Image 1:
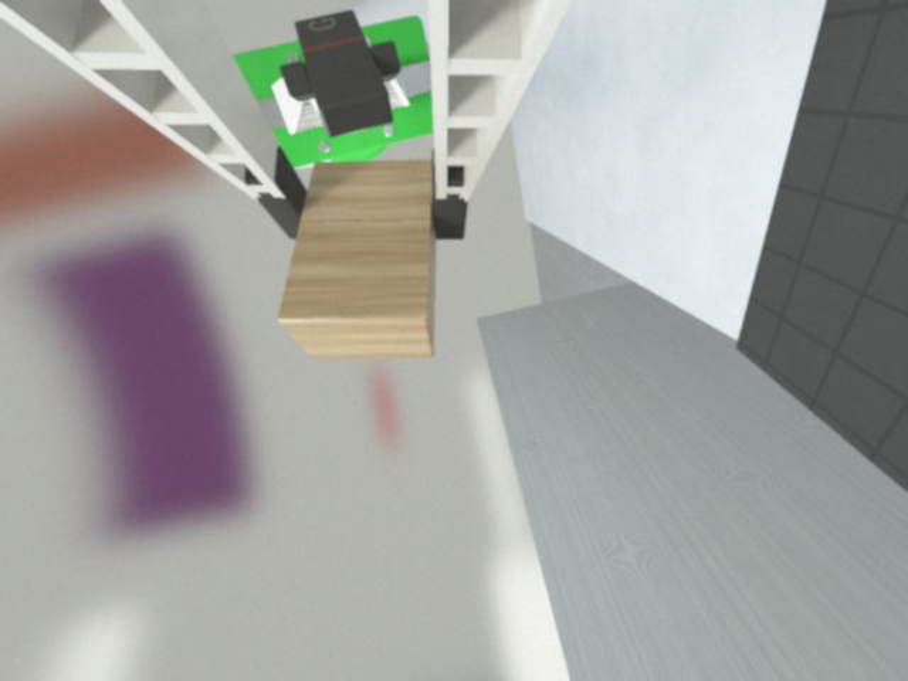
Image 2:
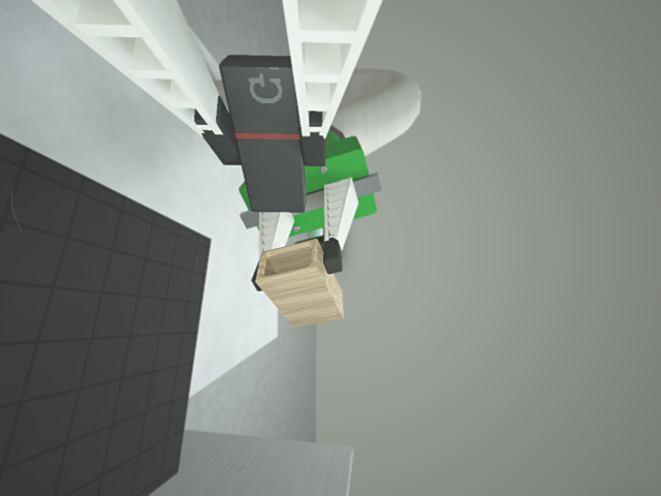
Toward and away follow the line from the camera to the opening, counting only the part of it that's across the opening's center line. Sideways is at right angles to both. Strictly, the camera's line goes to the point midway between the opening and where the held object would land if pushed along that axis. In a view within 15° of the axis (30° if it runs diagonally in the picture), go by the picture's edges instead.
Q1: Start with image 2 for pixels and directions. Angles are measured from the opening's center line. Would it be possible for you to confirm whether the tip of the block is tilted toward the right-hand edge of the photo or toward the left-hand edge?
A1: It is tilted toward the left-hand edge.

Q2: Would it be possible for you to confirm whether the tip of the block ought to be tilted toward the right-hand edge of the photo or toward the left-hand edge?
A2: It ought to be tilted toward the right-hand edge.

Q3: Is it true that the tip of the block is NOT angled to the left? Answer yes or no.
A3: no

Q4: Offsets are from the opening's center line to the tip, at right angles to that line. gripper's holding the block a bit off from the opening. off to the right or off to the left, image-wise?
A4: to the right

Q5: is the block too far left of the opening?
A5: no
